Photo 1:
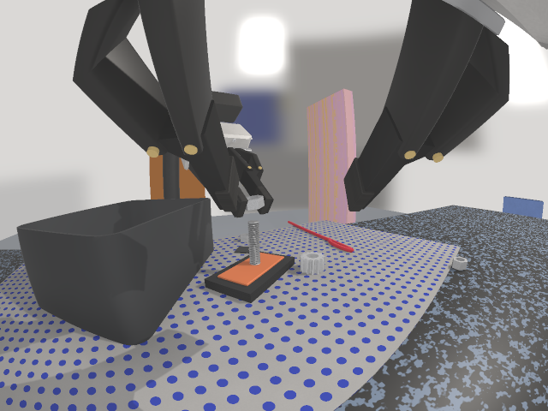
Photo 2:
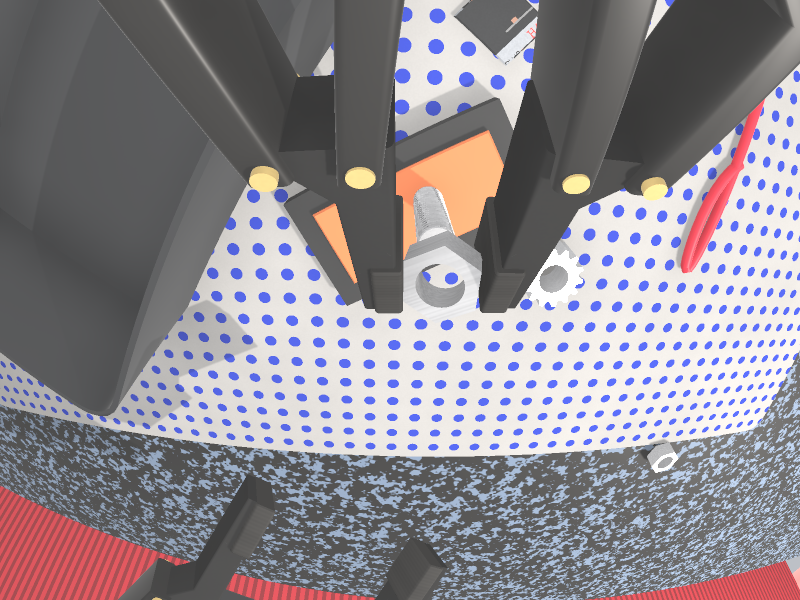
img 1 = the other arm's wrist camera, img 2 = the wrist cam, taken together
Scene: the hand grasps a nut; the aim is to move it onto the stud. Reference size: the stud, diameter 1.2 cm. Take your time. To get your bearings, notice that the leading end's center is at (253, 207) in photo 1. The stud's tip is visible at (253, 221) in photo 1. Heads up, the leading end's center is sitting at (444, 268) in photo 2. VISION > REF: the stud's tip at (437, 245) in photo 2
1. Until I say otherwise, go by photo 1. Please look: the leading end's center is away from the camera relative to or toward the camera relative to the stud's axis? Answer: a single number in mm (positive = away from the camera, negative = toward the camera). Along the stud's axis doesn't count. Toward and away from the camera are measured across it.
0
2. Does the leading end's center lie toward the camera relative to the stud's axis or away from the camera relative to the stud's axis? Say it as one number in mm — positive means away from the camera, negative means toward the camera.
0
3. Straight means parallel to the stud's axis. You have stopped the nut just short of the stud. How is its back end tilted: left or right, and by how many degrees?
Left, 8°
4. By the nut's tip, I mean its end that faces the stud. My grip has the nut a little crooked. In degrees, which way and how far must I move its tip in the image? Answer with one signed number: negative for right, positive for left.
8°
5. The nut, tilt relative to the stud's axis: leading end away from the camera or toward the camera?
Away
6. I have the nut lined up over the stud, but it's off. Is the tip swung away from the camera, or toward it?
Away from the camera.
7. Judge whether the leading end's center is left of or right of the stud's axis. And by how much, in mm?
Right, 1 mm
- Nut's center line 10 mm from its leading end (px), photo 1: (252, 197)
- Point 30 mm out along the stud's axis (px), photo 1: (252, 192)
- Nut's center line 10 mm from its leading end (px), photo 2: (440, 286)
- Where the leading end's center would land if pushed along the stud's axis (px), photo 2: (439, 247)
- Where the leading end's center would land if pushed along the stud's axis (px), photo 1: (254, 221)
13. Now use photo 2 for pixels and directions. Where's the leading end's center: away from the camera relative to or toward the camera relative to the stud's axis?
Away
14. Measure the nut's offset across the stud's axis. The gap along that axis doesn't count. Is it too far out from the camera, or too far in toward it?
Too far out from the camera, 1 mm.
